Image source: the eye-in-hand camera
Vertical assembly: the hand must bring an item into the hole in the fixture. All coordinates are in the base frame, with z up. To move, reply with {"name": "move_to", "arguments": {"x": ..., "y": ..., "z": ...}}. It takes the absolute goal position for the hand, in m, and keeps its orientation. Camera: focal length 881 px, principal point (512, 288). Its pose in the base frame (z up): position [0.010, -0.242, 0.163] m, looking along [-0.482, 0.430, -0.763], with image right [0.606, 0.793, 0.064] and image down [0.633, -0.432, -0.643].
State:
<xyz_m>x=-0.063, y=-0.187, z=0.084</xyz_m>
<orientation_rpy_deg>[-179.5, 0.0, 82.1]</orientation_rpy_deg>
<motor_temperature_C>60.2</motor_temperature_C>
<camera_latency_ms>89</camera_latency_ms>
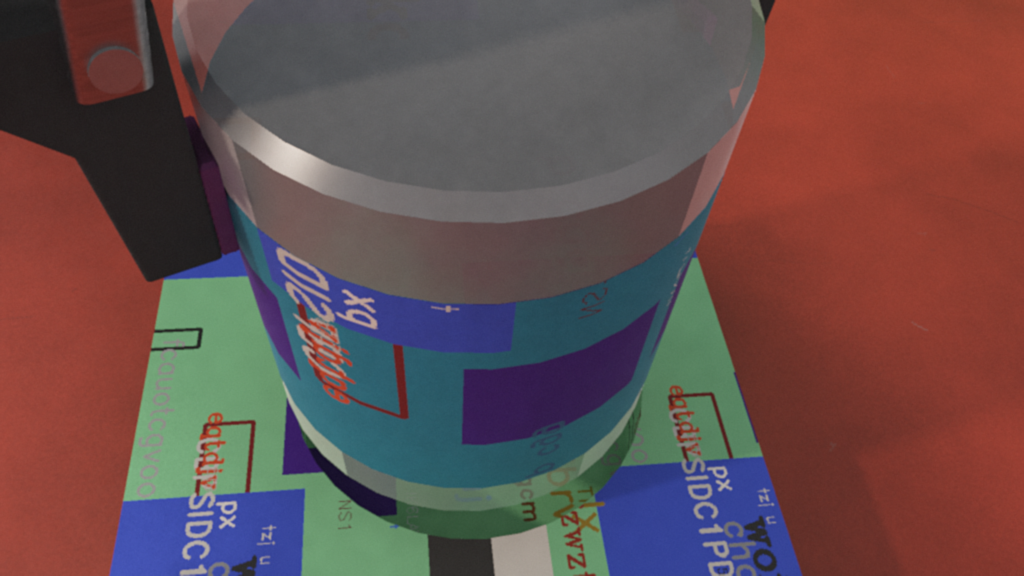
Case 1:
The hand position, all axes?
x=-0.063, y=-0.187, z=0.084
